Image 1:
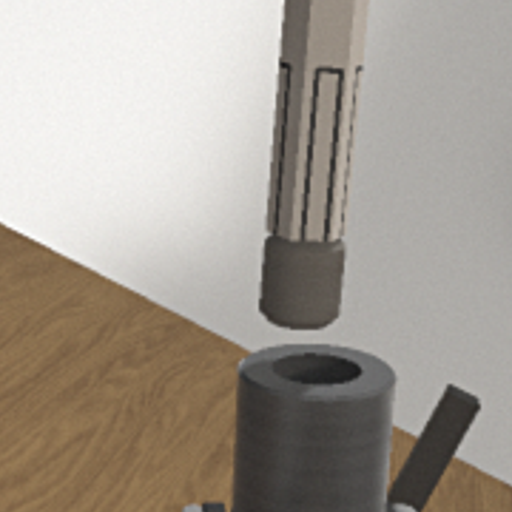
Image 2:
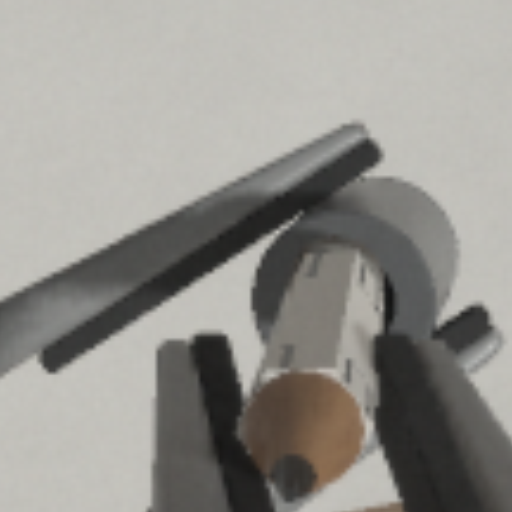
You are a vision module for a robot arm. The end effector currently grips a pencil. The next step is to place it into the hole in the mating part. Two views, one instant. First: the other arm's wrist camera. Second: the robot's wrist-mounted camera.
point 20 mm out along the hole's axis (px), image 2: (318, 335)
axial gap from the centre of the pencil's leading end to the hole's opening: 4.4 mm

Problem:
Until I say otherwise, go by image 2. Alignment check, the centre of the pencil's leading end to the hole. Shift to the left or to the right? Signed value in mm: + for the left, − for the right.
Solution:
-0.1
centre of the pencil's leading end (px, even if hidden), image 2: (336, 281)

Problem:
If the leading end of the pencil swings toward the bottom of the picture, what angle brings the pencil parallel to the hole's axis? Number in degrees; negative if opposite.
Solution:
0
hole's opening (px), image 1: (316, 368)

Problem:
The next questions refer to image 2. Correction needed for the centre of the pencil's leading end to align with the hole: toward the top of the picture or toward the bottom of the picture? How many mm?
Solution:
down, 2.2 mm

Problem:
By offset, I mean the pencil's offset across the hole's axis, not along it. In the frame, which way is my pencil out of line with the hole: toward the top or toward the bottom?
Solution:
top
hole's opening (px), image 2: (342, 302)
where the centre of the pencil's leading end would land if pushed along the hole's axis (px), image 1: (295, 364)
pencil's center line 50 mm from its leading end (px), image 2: (316, 374)
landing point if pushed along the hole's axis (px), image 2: (342, 275)
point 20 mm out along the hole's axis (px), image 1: (329, 168)
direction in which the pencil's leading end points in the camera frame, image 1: [-0.04, 0.95, 0.32]

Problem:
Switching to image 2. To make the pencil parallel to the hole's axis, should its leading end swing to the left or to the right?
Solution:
right
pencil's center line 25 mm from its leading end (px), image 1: (321, 62)
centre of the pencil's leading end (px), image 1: (298, 322)

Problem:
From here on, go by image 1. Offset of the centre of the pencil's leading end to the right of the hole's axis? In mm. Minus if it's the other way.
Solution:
-2.1
